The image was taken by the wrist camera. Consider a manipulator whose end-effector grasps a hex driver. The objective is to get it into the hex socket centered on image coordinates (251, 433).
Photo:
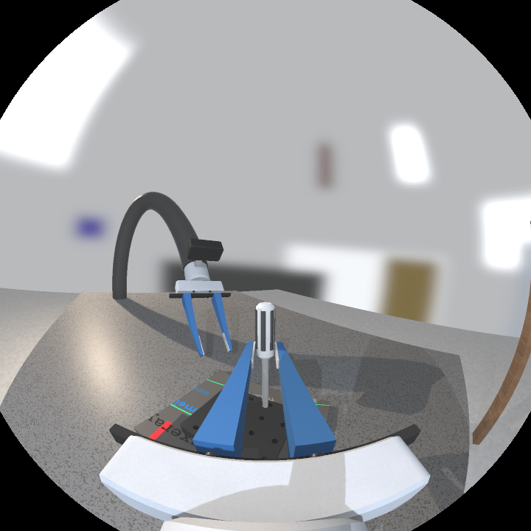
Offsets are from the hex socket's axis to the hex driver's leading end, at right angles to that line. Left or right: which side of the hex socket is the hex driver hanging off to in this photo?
right
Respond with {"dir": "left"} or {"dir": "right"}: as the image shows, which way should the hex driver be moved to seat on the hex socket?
{"dir": "left"}
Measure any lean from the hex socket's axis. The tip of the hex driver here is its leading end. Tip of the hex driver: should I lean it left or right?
Left.
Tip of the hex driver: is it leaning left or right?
Right.
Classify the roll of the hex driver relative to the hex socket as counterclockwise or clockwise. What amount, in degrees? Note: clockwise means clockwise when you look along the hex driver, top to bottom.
Hard to tell from this view: probably between 42 deg clockwise and 11 deg counterclockwise. I'd look again from closer, or from another side.
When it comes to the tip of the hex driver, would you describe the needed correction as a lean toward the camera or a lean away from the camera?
Away
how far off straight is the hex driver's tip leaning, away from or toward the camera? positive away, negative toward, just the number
-2°
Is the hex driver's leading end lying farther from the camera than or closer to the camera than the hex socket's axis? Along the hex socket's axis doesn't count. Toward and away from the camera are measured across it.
farther
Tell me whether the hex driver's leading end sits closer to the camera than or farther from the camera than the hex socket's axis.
farther
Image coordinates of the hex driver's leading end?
(265, 406)
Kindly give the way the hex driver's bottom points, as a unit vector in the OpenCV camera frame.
[0.00, 1.00, 0.00]
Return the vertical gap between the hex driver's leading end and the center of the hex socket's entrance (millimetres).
16.7
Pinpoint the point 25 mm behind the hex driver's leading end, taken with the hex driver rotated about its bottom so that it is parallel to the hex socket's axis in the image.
(267, 389)
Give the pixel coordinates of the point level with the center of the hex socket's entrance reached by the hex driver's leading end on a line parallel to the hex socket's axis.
(264, 416)
